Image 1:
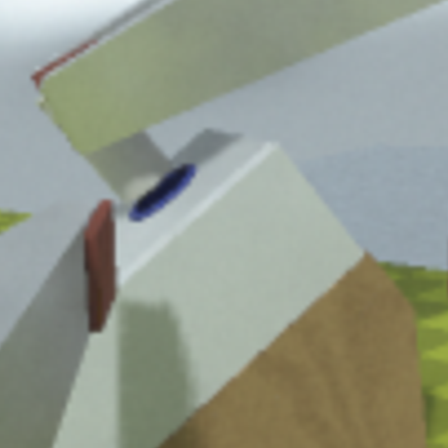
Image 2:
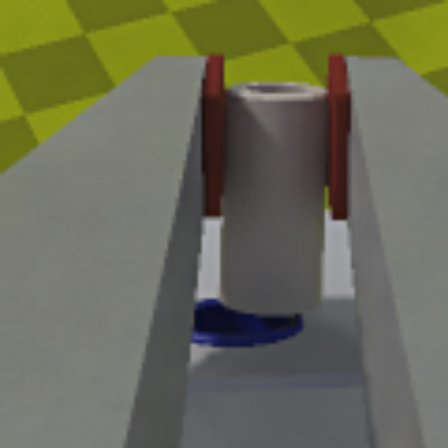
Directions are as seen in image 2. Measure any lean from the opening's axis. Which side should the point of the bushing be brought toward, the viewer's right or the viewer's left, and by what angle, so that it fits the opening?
The viewer's right, 2°
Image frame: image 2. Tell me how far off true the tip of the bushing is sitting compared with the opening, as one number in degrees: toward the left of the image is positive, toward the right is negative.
2°
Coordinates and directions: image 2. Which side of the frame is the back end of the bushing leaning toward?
Right
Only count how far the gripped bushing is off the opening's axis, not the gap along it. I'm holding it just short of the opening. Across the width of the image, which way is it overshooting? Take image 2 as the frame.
To the right.
